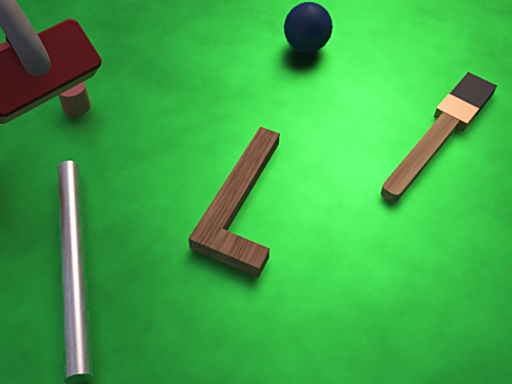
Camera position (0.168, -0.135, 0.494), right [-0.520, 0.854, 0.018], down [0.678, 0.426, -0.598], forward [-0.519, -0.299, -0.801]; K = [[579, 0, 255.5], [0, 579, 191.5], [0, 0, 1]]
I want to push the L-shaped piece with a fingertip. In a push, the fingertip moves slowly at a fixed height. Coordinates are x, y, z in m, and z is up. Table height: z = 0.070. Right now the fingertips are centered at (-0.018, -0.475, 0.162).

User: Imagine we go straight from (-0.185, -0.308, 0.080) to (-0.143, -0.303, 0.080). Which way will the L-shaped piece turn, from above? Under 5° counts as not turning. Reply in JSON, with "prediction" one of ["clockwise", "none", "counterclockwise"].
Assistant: {"prediction": "none"}
